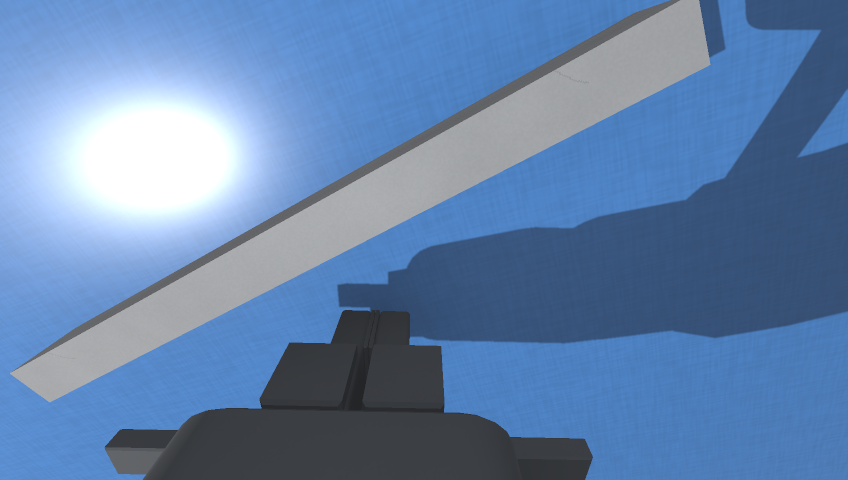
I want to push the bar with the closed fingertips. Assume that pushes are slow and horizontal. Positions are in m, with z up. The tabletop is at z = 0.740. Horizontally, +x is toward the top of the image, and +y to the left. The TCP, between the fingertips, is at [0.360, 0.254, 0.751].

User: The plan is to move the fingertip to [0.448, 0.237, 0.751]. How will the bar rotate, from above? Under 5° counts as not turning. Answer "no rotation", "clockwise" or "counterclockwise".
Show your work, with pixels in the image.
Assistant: The push goes from [376, 333] to [416, 99].
In the image, it goes mostly up.
The center of mass is at [302, 233].
The push's line passes right of the center of mass.
Pushing up, right of the center of mass, turns it counterclockwise.
Answer: counterclockwise

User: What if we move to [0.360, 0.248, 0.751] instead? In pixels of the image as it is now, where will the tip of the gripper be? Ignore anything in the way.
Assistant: [392, 333]

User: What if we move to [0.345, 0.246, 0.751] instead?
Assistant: [396, 360]

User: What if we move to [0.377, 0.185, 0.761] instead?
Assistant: [561, 314]
